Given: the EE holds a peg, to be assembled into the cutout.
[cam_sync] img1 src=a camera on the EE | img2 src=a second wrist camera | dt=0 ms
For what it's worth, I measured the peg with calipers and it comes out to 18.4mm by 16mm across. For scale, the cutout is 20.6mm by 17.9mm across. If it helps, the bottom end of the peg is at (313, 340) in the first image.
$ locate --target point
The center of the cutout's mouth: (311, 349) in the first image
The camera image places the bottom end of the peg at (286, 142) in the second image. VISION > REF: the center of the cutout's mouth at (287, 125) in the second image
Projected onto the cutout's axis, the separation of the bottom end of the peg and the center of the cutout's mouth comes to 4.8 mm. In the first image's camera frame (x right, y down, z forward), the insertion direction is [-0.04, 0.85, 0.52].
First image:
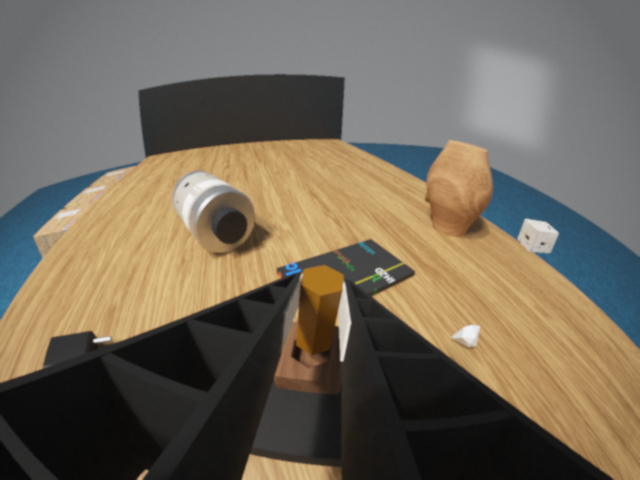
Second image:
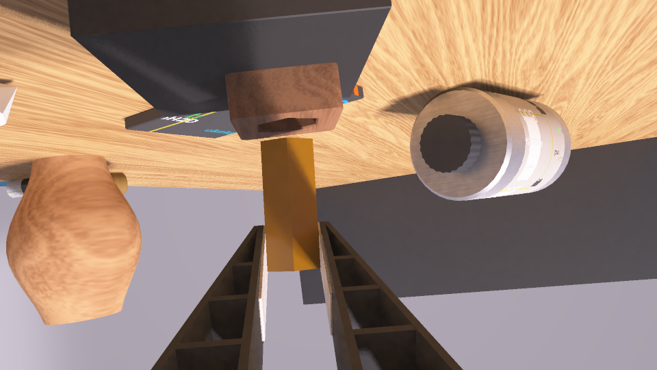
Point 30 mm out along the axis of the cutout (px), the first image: (312, 309)
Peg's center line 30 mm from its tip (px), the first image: (320, 296)
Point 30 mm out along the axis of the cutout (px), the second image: (299, 221)
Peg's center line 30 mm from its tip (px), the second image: (292, 237)
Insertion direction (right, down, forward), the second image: [-0.13, -0.99, 0.07]
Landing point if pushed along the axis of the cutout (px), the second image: (284, 127)
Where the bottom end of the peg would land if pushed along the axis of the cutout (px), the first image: (313, 345)

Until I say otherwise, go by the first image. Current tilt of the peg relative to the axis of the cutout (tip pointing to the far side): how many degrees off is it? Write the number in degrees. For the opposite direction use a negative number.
0

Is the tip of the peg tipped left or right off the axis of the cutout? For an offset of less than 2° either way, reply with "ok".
Left

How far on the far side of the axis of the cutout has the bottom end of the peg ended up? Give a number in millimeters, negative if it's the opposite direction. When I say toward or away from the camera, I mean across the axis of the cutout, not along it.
2.7

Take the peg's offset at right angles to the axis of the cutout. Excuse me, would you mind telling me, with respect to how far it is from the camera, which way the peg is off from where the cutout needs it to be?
Too far from the camera
